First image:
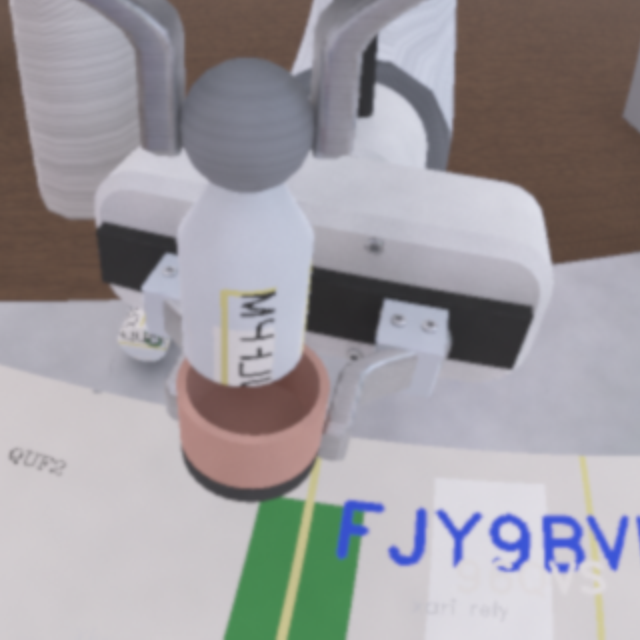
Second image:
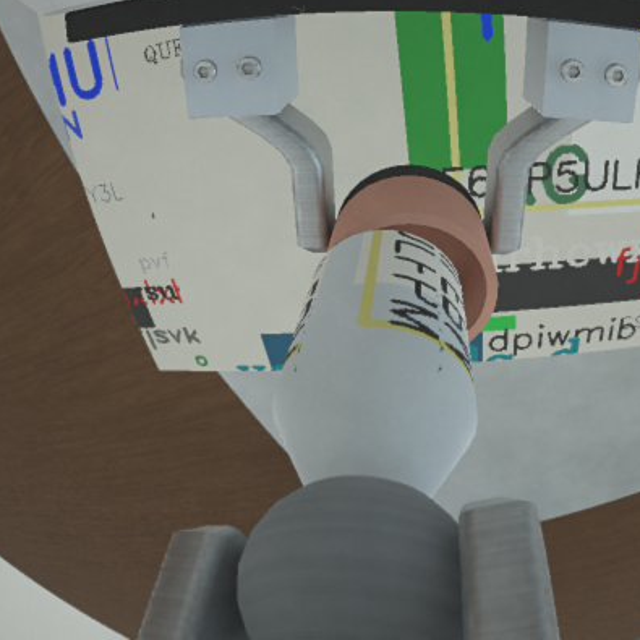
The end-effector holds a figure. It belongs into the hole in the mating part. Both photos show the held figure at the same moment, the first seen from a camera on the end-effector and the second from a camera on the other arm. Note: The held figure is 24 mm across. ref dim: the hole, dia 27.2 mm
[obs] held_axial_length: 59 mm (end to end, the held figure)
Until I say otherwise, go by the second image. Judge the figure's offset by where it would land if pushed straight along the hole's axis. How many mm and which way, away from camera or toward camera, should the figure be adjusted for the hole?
3.7 mm away from the camera.

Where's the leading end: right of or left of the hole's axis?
left

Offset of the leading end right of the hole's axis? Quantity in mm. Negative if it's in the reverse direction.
-3.6

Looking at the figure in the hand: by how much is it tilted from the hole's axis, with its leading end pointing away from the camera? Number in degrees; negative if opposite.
1

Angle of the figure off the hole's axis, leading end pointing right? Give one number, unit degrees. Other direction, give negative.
1

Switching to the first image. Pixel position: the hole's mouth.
[253, 381]

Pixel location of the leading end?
[243, 343]

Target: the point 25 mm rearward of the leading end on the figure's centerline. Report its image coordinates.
[245, 243]

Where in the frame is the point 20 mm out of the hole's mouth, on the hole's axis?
[256, 310]

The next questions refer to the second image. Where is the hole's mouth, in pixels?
[408, 294]

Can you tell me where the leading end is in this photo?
[386, 296]

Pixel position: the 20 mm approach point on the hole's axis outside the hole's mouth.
[407, 373]

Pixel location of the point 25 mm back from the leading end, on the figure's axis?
[375, 410]

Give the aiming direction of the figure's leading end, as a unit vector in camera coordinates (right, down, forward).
[0.03, -0.47, 0.88]

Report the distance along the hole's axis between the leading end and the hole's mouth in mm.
6.3 mm

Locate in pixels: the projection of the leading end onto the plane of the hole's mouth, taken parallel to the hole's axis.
[388, 275]

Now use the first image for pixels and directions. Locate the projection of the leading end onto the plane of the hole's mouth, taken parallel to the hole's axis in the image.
[242, 364]

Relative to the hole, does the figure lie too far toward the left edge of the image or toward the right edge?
It lies too far toward the left edge.

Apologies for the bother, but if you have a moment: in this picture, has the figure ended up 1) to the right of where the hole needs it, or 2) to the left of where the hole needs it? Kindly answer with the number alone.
2
